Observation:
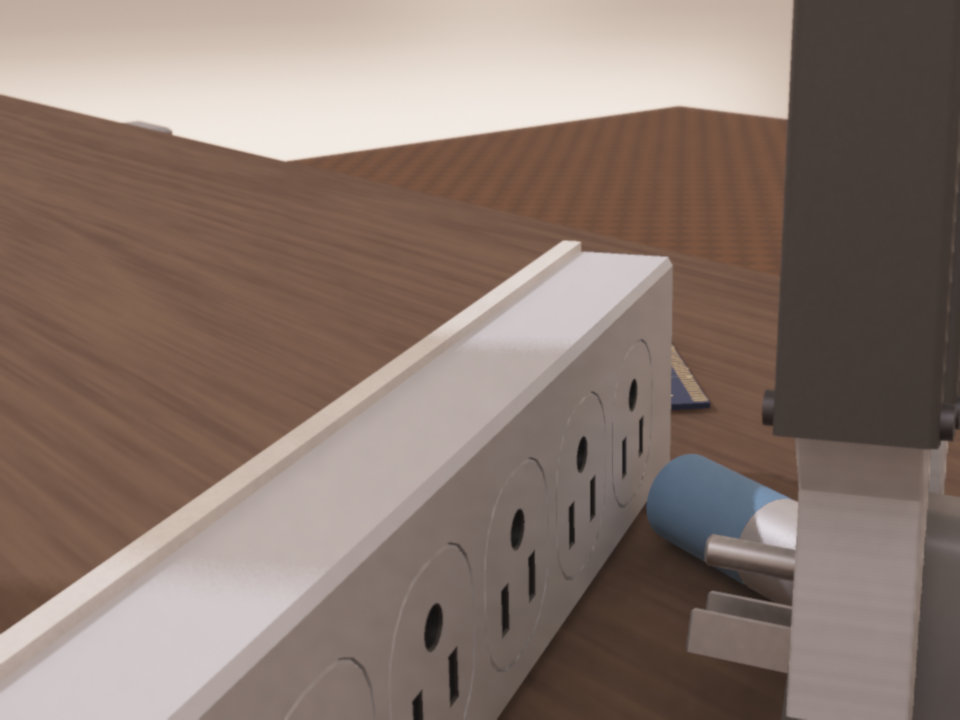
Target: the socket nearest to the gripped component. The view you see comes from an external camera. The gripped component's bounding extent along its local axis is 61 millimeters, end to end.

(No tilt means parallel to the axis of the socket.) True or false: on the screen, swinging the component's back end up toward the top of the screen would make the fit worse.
False
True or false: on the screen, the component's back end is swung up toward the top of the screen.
False
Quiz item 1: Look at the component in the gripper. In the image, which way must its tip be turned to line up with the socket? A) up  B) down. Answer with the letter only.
B
